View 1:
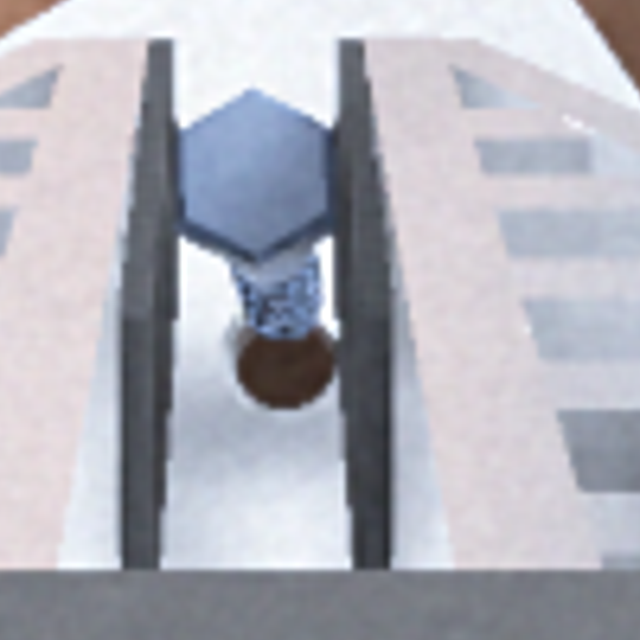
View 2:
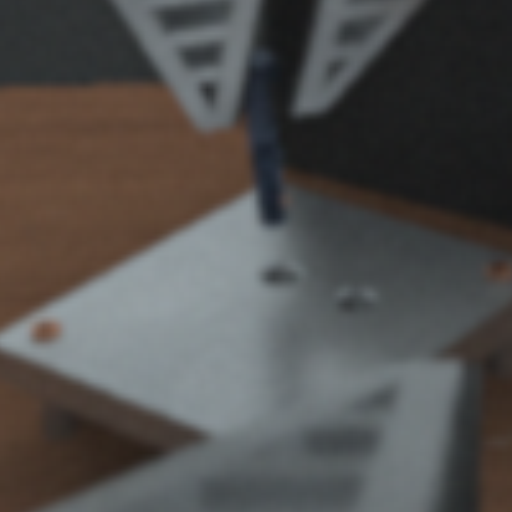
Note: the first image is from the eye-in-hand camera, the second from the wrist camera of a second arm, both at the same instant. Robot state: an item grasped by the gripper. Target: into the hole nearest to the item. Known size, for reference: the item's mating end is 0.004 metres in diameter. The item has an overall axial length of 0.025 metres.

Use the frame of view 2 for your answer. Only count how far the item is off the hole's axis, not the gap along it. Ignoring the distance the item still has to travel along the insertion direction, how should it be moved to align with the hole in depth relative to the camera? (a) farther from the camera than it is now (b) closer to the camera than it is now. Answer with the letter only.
b

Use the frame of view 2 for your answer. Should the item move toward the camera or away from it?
toward

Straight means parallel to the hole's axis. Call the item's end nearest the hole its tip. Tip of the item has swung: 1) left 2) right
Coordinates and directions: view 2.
2
